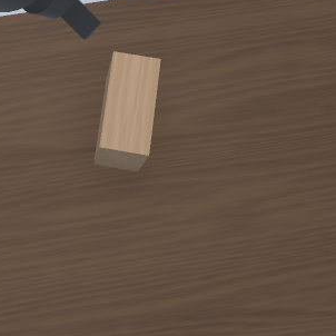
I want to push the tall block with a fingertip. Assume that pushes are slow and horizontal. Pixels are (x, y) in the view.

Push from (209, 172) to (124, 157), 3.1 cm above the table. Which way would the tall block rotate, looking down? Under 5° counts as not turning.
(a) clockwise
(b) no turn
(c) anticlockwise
a
